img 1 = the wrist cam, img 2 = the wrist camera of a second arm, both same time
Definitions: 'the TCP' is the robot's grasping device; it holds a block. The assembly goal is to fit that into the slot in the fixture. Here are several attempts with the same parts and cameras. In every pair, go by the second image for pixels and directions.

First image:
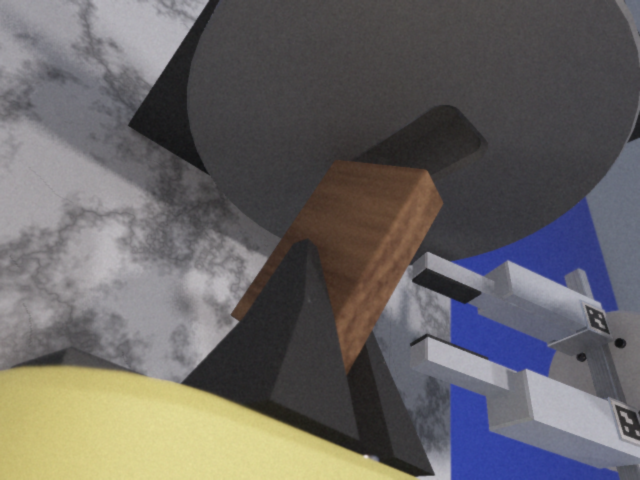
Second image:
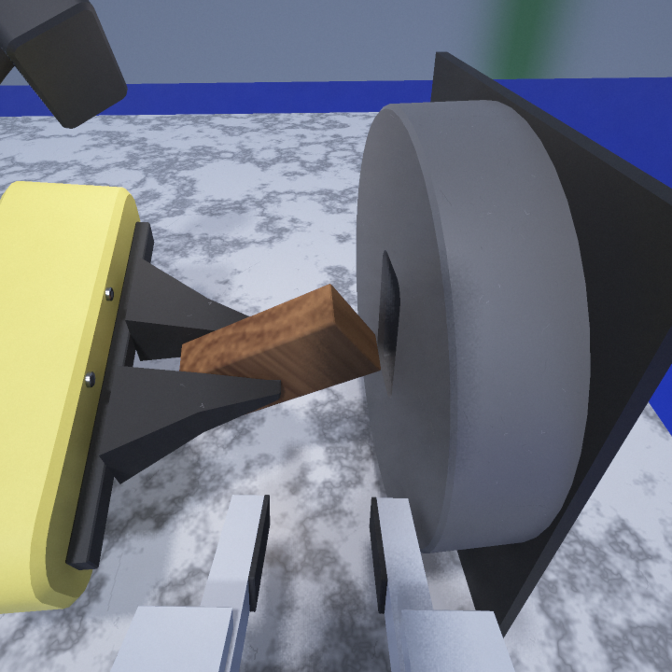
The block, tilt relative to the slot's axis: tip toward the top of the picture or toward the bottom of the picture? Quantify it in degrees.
Up, 15 deg
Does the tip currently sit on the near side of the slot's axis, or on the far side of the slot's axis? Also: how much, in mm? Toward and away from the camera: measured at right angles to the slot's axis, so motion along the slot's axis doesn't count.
Far side, 7.4 mm
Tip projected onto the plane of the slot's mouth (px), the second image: [383, 327]

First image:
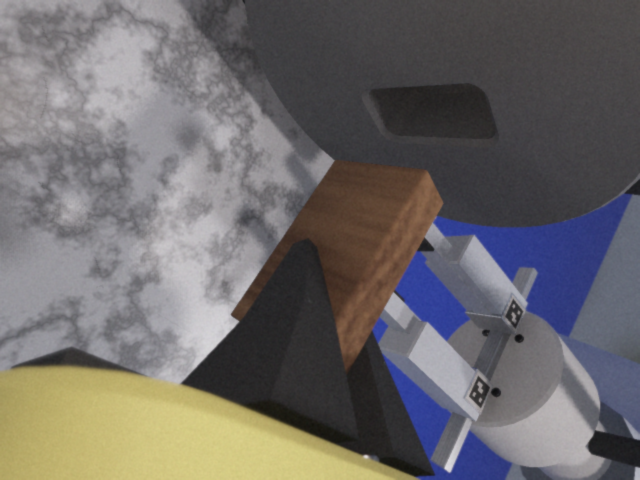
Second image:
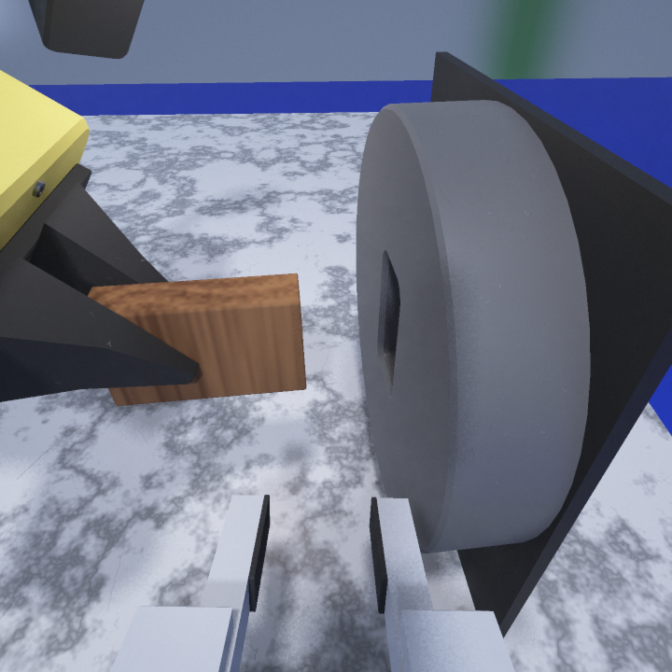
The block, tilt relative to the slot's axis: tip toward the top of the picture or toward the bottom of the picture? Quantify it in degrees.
0 deg
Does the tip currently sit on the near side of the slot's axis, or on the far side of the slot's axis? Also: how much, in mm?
0.0 mm
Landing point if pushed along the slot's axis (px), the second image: [387, 326]

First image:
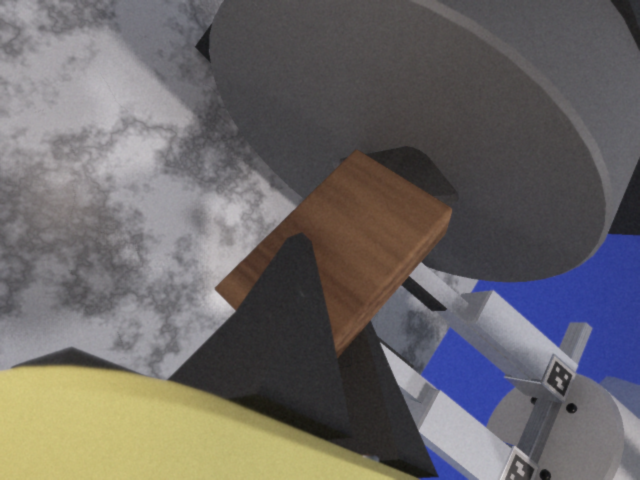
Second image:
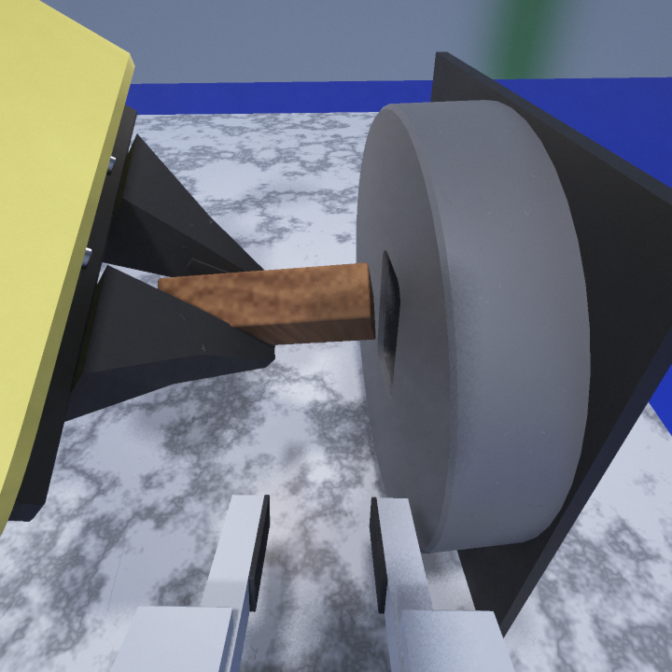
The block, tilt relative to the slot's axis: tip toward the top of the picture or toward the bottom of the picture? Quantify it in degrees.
Down, 1 deg
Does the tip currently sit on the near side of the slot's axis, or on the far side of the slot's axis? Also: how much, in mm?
Near side, 5.9 mm
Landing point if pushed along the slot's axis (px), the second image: [388, 303]

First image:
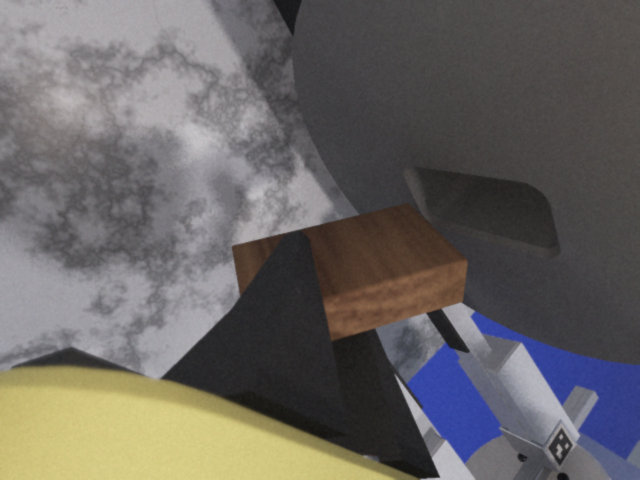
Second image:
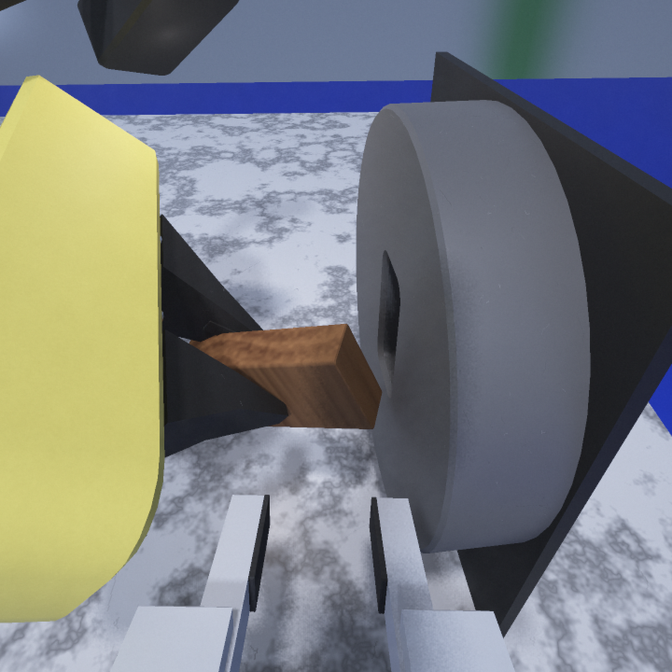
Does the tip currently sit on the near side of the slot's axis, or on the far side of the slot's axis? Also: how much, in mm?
Near side, 0.7 mm
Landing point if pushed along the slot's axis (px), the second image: [391, 376]
